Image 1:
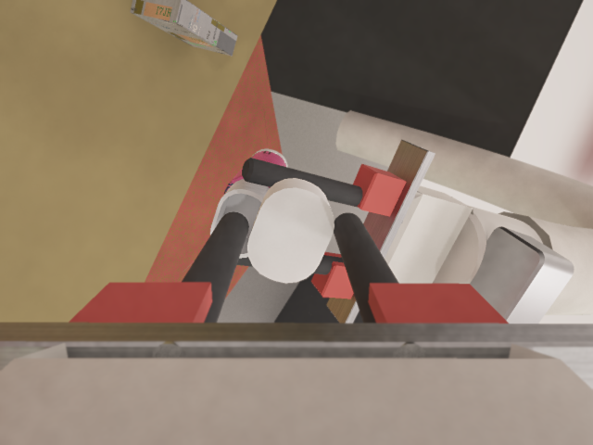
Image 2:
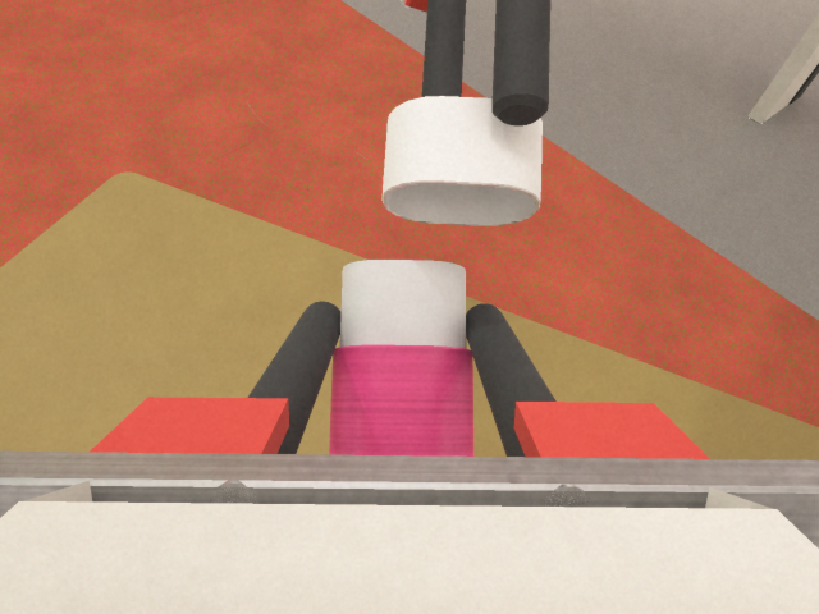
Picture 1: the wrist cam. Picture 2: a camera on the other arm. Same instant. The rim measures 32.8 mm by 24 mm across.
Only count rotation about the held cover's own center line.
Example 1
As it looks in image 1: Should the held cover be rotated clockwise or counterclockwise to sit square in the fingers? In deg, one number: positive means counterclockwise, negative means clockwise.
21.5

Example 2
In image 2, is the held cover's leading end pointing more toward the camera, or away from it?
toward

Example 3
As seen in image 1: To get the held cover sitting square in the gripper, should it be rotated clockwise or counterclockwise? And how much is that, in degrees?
counterclockwise, 21.5°
